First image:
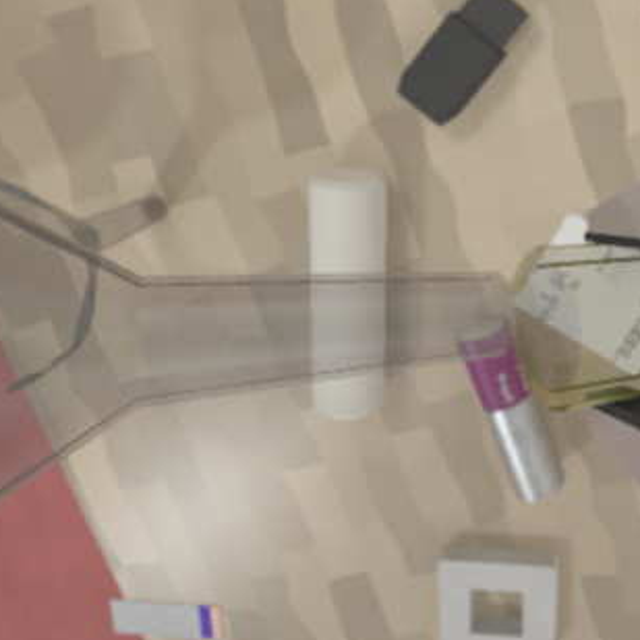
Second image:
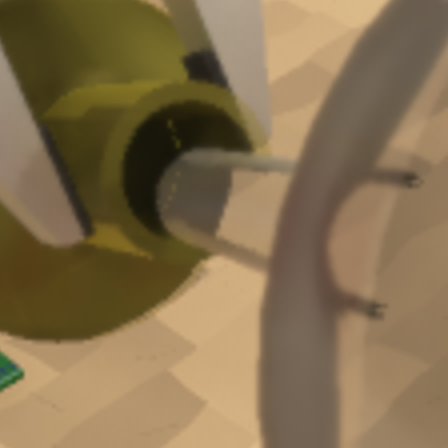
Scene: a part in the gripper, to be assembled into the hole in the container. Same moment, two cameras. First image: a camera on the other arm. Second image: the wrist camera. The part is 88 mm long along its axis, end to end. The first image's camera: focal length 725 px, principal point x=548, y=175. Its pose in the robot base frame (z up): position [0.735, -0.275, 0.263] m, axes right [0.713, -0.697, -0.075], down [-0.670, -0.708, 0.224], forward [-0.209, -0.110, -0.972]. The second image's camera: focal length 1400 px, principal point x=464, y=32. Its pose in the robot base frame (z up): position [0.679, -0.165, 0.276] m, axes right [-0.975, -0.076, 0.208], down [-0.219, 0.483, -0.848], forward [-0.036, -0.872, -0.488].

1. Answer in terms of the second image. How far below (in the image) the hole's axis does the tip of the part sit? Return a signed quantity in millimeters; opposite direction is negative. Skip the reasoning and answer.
2.7

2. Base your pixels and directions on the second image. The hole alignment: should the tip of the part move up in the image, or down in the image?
Up

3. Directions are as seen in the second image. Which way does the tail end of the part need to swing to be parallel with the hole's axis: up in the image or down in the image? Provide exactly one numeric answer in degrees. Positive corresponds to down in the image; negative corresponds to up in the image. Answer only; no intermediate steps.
-3

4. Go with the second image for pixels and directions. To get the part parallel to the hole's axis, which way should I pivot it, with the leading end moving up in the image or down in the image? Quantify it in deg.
Down, 3°

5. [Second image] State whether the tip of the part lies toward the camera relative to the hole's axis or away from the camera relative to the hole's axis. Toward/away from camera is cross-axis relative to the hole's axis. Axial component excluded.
Toward
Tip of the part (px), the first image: x=497, y=313
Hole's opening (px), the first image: x=546, y=327
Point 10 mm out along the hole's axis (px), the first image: x=477, y=336
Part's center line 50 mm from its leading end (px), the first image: x=31, y=349
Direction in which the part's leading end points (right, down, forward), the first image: [0.89, 0.02, 0.46]
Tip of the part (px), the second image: x=201, y=196
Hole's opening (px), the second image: x=190, y=171
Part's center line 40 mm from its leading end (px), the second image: x=381, y=242
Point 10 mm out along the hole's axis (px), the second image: x=225, y=174
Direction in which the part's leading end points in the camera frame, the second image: [-0.57, -0.01, 0.82]
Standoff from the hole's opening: 6.4 mm
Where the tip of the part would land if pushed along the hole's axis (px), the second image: x=179, y=193
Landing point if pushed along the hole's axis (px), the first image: x=539, y=308

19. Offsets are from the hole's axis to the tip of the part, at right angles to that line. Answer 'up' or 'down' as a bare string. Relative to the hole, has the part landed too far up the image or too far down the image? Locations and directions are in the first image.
up

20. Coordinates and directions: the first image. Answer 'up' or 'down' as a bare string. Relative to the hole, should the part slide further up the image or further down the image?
down
